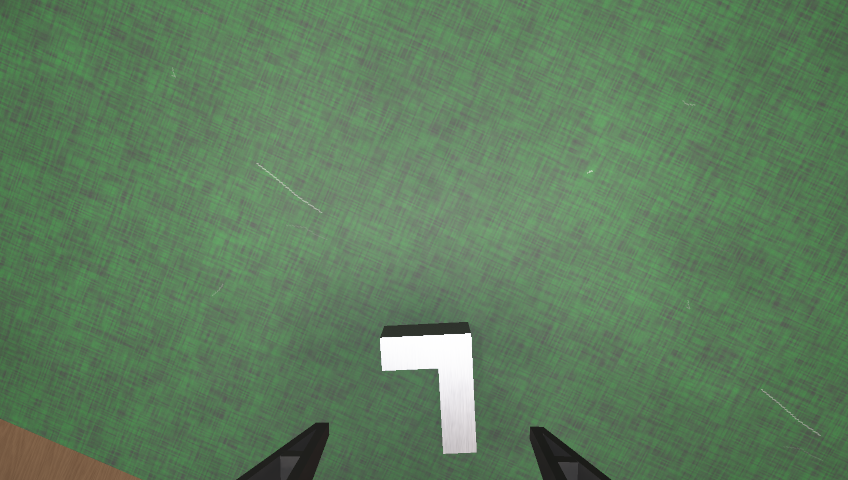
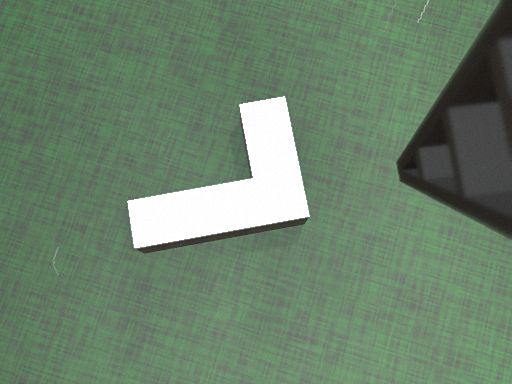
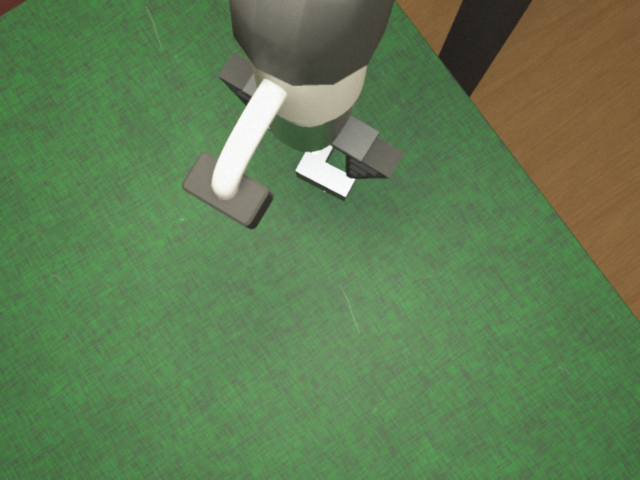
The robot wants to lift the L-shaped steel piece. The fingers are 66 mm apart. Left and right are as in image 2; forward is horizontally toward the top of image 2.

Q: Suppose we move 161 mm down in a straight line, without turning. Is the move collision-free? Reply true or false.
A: false
